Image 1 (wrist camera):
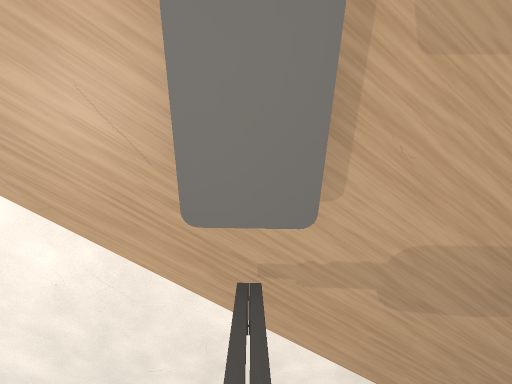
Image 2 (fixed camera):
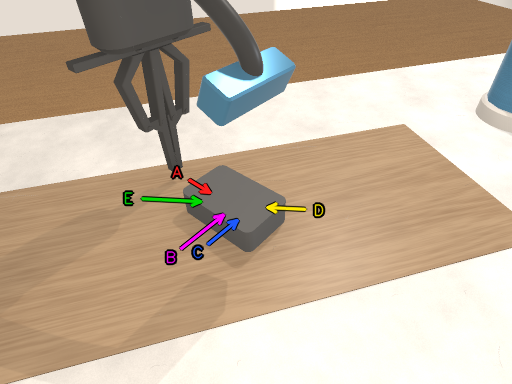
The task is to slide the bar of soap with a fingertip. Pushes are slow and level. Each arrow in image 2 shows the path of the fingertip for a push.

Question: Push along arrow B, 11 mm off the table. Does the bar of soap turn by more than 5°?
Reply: No
